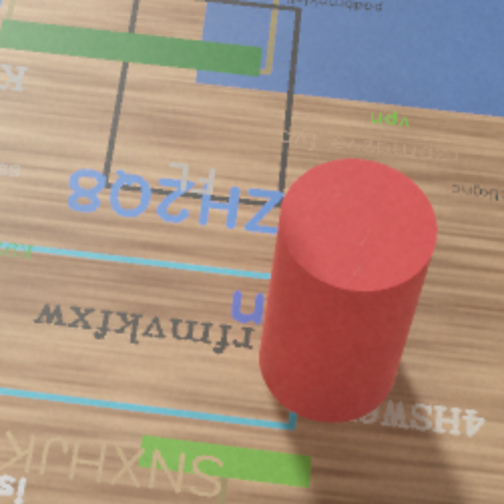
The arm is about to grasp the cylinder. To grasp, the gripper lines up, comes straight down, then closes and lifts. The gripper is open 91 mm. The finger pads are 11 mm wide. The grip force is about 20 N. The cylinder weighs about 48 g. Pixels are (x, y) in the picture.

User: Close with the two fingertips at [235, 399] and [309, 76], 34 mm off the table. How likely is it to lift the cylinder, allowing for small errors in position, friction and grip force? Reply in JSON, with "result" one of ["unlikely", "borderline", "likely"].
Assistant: {"result": "unlikely"}
